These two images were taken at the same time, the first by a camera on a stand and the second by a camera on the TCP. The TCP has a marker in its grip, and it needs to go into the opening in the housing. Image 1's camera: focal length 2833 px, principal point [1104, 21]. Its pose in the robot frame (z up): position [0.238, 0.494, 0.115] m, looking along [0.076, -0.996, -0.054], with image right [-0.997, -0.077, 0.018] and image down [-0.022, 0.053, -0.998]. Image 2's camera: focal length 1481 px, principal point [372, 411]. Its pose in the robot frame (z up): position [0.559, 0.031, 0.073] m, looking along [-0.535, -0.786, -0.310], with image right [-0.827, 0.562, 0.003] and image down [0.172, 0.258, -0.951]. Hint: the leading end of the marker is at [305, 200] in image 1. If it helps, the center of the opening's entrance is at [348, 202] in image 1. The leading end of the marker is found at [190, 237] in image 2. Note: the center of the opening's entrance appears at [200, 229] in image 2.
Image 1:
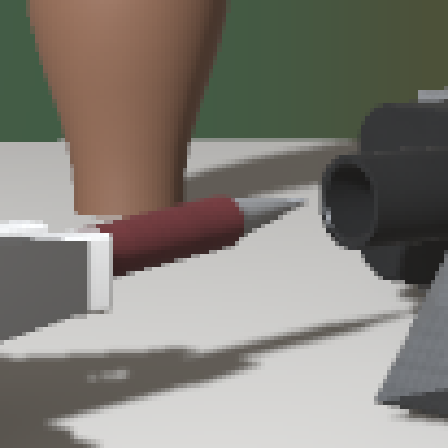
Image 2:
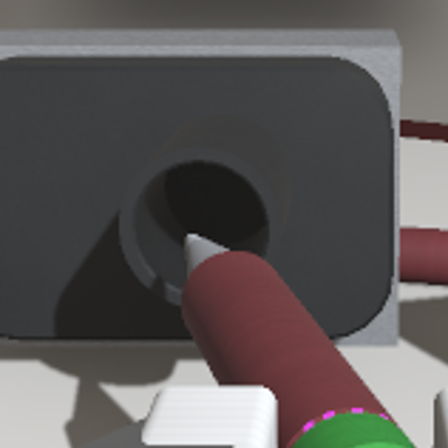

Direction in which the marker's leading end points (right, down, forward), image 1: [0.38, -0.11, 0.92]

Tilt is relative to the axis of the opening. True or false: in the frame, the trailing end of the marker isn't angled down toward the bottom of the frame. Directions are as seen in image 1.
False

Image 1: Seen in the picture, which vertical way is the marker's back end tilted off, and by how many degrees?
Down, 6°

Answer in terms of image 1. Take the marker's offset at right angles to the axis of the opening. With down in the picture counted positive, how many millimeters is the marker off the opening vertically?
-1 mm

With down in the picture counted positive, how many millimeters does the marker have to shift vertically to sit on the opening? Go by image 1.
1 mm

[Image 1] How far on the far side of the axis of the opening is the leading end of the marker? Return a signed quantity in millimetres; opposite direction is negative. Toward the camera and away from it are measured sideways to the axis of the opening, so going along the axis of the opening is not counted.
0
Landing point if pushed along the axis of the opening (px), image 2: [199, 220]
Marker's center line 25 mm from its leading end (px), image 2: [226, 292]

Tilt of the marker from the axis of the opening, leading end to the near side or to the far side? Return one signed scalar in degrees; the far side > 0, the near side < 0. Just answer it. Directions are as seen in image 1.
+15

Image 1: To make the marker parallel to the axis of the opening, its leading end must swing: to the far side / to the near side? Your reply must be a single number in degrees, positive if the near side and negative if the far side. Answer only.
+15
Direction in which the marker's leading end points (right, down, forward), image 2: [-0.28, -0.36, 0.89]
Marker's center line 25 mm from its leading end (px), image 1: [233, 218]
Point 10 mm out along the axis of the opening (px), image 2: [193, 244]
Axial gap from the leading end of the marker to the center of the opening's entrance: 12 mm
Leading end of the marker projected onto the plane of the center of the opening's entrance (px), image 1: [348, 196]
